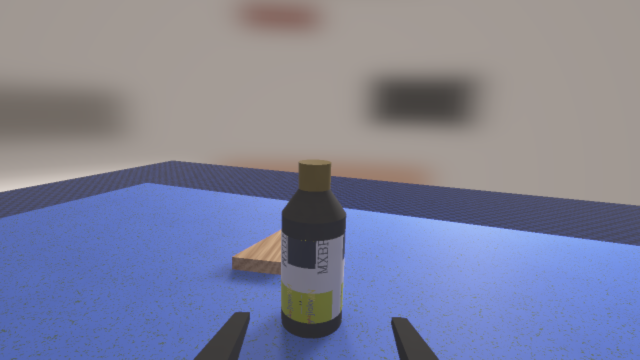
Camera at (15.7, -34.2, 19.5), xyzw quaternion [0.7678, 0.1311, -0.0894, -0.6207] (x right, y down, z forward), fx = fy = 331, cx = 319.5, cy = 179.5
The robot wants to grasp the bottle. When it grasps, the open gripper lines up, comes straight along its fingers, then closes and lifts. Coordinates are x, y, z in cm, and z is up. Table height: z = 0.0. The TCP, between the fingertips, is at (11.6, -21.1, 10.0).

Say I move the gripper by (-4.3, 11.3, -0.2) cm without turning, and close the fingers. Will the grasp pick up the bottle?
No.

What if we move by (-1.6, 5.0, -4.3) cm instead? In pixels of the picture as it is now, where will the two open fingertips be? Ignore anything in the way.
(269, 323) and (370, 327)

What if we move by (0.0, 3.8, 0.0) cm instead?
(284, 276) and (398, 280)

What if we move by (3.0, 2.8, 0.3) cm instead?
(328, 291) and (456, 296)

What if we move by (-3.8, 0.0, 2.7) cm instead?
(179, 249) and (314, 254)

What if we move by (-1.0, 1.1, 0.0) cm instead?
(243, 298) and (373, 302)

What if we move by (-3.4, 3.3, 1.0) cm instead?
(227, 255) and (340, 259)

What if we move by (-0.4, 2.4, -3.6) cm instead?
(267, 345) and (384, 350)

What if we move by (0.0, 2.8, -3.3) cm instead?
(276, 338) and (392, 342)
